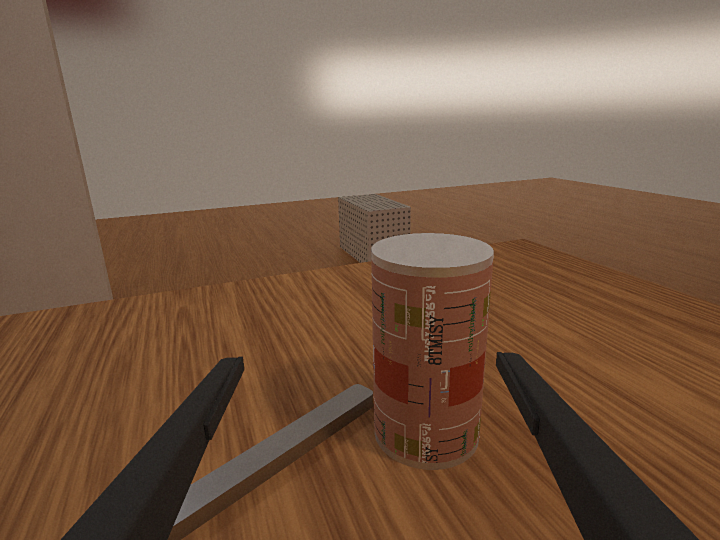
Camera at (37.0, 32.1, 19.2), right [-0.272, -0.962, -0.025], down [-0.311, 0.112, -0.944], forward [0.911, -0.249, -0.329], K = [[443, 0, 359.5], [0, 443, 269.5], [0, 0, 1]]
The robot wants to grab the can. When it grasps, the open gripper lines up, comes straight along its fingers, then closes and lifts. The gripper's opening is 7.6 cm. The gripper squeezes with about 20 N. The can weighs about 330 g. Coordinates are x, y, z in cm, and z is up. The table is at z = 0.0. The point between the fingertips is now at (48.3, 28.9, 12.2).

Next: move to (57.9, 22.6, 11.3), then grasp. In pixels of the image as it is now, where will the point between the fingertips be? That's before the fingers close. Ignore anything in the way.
(428, 267)

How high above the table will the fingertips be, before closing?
11.3 cm

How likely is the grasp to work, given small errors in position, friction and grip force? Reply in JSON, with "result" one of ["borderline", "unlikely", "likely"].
{"result": "likely"}

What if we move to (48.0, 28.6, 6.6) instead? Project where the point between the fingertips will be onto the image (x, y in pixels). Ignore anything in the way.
(383, 508)

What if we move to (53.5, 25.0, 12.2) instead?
(420, 285)
